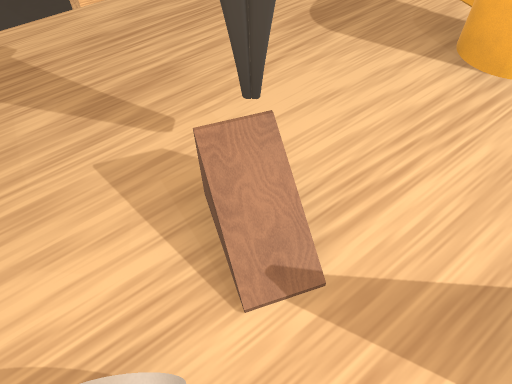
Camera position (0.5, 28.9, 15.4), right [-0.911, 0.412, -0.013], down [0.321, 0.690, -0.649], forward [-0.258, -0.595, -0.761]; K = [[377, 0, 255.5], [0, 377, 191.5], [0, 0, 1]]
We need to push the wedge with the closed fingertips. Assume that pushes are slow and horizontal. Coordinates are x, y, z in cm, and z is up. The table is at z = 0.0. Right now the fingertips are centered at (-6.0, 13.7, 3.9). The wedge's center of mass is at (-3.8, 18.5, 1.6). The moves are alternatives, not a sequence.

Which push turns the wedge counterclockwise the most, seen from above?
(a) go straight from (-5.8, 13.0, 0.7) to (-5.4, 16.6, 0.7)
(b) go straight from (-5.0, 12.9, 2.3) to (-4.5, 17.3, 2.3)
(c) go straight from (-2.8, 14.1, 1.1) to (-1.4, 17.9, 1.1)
(c)

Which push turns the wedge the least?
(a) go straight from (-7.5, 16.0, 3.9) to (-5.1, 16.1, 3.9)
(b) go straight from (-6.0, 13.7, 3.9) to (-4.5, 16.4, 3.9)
(b)

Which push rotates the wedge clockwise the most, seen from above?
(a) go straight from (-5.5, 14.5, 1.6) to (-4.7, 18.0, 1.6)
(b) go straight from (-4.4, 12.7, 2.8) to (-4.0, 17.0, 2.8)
(a)
